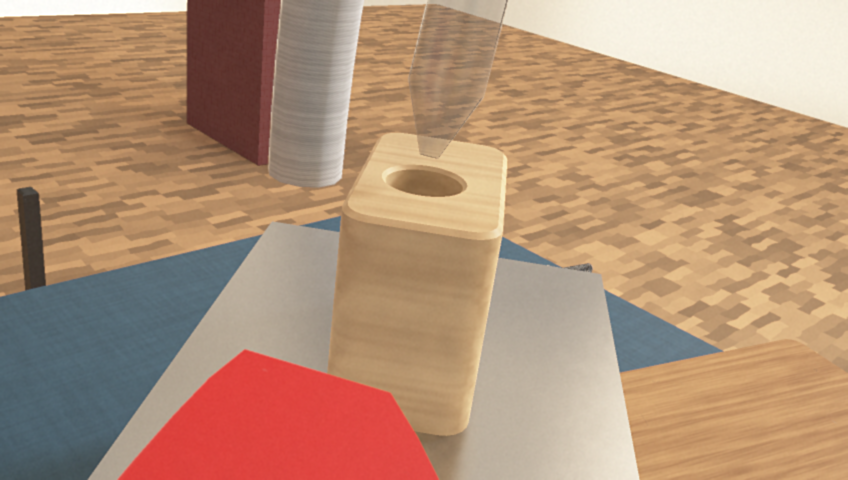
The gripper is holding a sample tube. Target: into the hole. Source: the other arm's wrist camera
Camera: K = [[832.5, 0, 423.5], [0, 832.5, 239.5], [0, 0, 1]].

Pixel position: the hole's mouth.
[424, 180]
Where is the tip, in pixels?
[428, 156]
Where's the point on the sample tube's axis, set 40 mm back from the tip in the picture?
[459, 32]
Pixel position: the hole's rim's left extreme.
[385, 174]
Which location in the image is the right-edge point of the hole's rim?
[463, 185]
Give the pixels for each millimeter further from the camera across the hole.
1.1
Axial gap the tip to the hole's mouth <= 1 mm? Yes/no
no
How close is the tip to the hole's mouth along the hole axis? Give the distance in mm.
9.7 mm
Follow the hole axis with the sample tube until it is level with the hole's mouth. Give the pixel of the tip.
[425, 184]
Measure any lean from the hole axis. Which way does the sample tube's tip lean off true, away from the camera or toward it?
Toward
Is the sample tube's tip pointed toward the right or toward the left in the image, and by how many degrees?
Toward the left, 6°
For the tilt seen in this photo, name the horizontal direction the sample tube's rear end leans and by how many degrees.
Right, 6°
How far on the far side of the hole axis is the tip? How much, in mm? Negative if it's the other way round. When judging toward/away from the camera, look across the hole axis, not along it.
-4.0
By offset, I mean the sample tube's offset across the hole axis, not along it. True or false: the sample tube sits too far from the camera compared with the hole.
False
